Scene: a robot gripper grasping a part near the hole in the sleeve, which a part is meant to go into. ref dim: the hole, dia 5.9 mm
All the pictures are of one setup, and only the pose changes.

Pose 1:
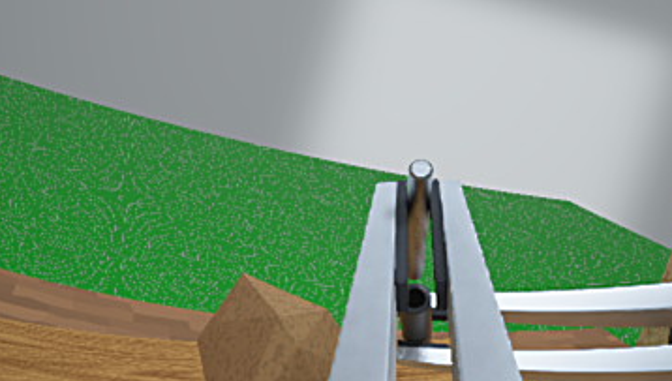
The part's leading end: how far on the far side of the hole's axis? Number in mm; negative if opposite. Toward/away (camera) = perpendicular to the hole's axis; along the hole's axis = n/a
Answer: 3.9

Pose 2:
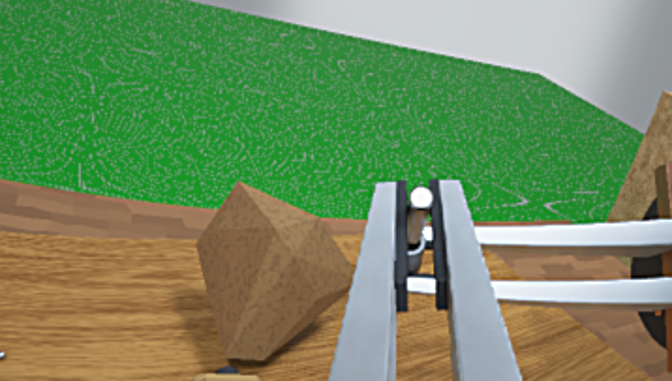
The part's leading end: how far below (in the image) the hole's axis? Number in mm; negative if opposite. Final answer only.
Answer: 3.3

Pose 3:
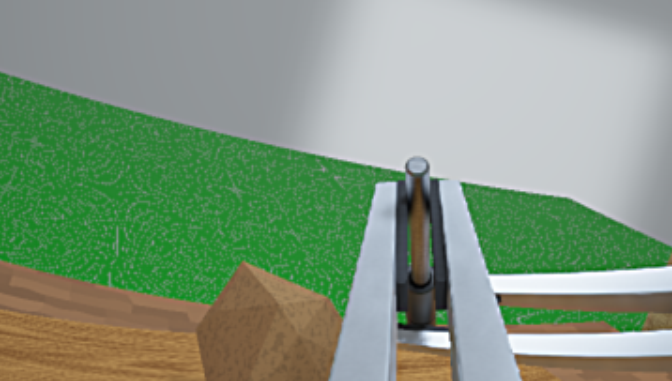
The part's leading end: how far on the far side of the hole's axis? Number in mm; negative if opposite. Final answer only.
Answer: 0.0

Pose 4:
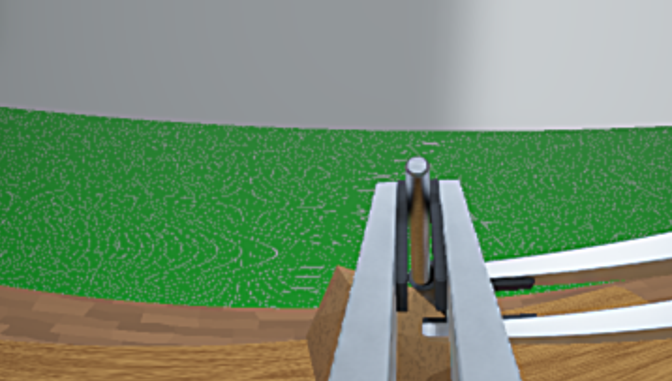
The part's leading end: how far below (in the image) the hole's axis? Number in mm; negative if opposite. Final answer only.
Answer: 1.6

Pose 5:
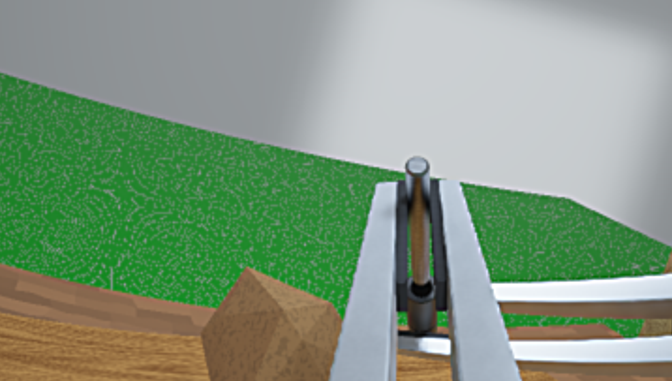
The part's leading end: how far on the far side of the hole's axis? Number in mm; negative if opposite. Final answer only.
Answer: 0.0

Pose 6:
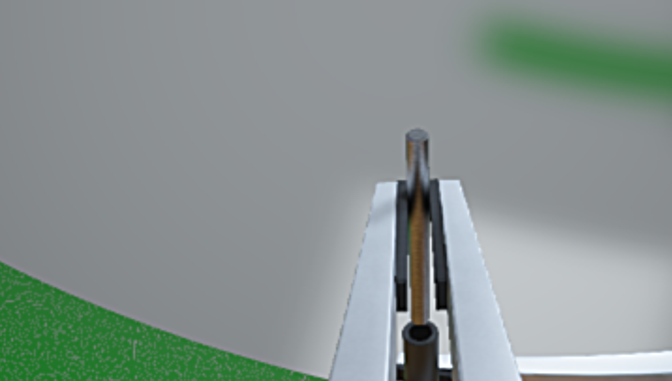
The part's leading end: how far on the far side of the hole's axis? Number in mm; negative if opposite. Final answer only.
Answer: -1.4

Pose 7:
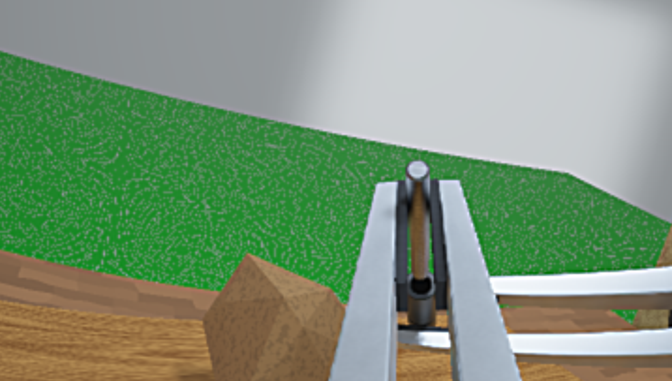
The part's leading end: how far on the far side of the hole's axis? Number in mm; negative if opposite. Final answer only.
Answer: 0.5

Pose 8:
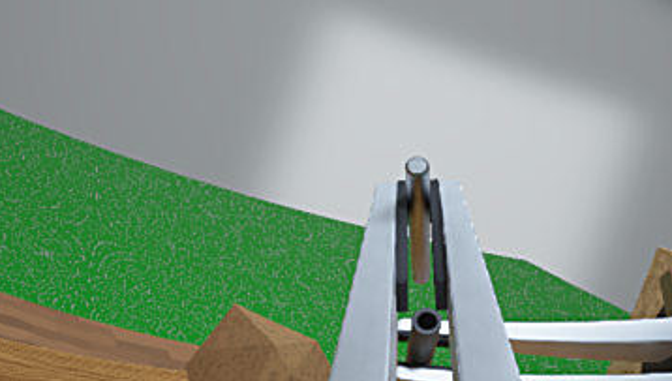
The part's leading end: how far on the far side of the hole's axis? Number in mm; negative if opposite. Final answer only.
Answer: -0.9
